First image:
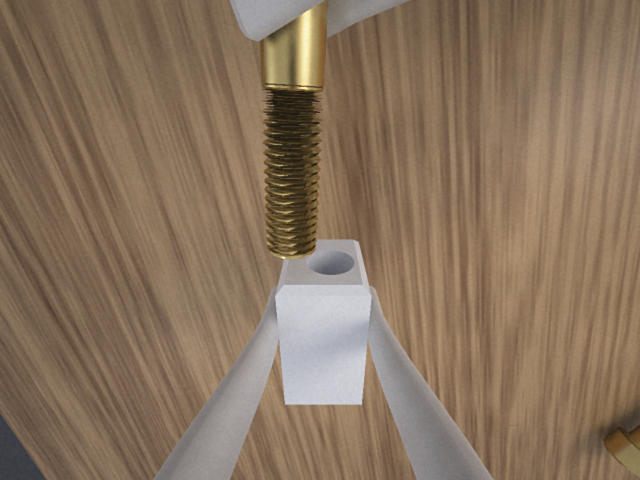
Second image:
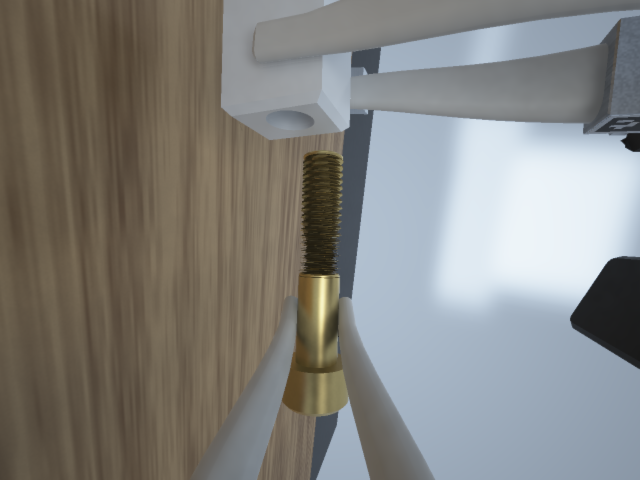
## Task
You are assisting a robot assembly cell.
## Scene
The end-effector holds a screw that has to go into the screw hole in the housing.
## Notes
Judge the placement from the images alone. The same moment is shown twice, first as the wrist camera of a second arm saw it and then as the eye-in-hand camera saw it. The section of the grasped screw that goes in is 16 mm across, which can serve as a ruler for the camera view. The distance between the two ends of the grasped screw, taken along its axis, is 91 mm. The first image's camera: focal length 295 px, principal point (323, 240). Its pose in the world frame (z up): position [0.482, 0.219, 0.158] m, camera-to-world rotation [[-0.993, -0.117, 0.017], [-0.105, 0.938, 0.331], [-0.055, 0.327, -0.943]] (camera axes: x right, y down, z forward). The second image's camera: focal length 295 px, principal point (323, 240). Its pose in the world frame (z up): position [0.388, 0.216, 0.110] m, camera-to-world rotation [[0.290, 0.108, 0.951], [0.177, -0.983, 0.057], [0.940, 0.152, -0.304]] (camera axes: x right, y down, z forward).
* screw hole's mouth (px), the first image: (330, 261)
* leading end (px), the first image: (291, 247)
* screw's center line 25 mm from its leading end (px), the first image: (292, 169)
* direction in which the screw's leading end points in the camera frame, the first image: [-0.06, 0.89, 0.46]
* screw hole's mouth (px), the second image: (290, 121)
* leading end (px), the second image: (323, 156)
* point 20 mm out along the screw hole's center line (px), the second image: (289, 177)
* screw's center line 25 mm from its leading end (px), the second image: (321, 221)
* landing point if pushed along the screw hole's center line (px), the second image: (323, 131)
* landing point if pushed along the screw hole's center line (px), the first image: (293, 273)
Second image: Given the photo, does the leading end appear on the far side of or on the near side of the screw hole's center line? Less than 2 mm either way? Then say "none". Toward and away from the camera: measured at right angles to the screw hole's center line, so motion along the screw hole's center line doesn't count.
far side
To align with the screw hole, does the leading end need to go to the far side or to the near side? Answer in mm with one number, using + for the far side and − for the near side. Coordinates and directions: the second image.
-8.2
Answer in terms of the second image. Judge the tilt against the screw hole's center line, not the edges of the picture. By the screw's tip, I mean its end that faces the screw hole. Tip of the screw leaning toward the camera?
No
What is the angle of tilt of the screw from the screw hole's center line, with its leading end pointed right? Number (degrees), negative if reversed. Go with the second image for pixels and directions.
0.8
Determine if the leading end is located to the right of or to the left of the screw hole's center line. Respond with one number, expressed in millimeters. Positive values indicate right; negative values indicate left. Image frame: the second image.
12.5
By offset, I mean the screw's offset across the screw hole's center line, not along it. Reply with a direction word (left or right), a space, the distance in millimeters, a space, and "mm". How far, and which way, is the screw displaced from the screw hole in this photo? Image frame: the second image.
right 12.5 mm
